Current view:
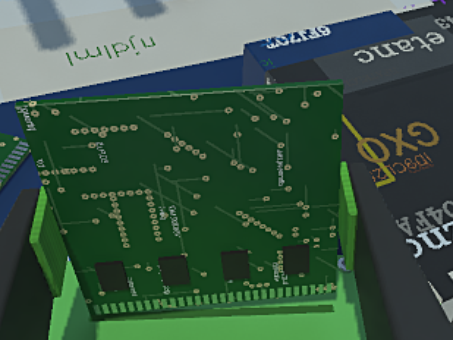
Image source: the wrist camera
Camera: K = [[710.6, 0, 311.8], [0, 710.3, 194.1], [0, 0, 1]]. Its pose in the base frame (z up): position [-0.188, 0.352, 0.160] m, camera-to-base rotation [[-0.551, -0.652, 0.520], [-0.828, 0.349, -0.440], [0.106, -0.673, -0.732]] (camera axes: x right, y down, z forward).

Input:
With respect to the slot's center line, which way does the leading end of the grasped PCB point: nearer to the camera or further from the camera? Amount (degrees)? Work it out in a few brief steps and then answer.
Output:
If it were straight, the grasped PCB would be seen about 34° from end-on
It's seen about 38° from end-on
Its tail end leans 38 - 34 = 4° further from the camera, so its leading end points nearer to the camera
Answer: 4° nearer
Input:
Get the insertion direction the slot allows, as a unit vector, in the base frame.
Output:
[0.00, 0.00, -1.00]
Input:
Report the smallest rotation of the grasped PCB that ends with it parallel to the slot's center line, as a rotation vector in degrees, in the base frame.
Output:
[3, -6, 0]
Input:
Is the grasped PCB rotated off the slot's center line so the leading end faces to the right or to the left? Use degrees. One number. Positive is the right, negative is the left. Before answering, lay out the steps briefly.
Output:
Leading end at (214, 301)
50 mm back along its center line: (190, 146)
If it were straight, that would be at (216, 156)
The difference has a component of 26.1 px to the left
At about 5.18 px/mm, that's 26.1 / 5.18 = 5.0 mm
Its tail end leans asin(5.0 / 50) = 6° that way, so its leading end points to the right
Answer: 6
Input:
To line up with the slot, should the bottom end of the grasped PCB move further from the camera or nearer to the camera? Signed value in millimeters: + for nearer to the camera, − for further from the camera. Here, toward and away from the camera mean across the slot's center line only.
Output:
0.0
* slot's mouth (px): (214, 312)
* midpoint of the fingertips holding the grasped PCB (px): (200, 202)
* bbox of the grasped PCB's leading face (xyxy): [94, 288, 332, 315]
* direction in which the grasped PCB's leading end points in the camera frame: [0.00, 0.72, 0.70]
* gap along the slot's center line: 4.8 mm
